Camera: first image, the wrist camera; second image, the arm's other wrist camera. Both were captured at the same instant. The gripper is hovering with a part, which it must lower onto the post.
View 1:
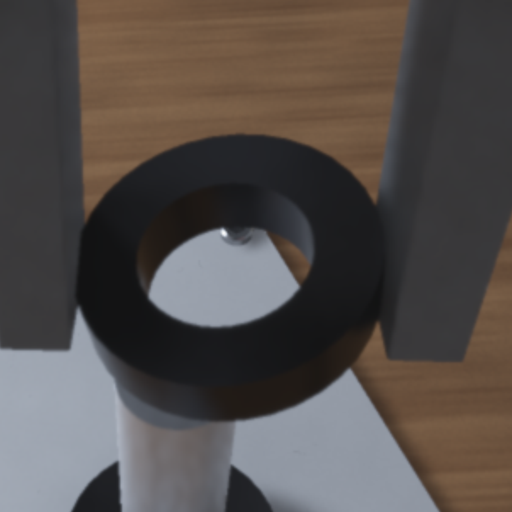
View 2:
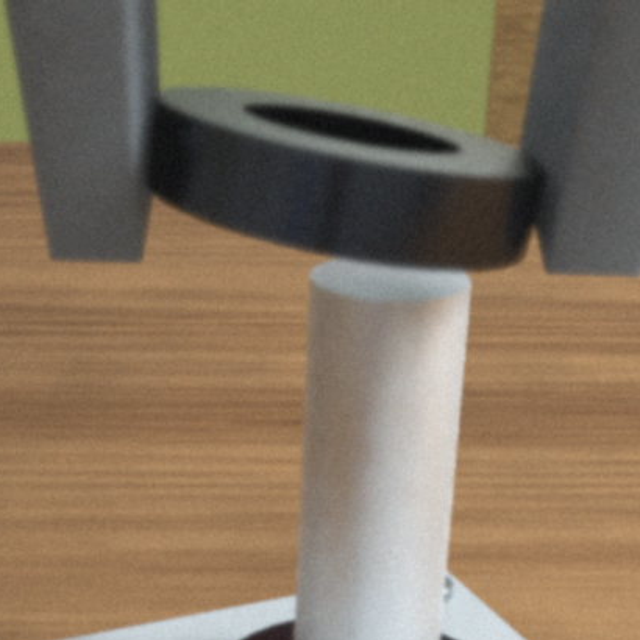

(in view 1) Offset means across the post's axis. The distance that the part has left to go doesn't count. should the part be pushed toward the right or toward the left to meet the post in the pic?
toward the left
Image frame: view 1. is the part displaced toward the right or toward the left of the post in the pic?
toward the right
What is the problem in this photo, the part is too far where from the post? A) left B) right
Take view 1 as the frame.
B
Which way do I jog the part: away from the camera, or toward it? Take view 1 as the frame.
toward
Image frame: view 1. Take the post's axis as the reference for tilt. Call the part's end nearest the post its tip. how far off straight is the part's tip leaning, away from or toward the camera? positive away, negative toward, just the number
+2.9°
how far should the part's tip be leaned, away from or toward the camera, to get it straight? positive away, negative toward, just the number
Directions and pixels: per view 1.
-2.9°
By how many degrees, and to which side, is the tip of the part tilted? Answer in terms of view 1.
9.1° to the right
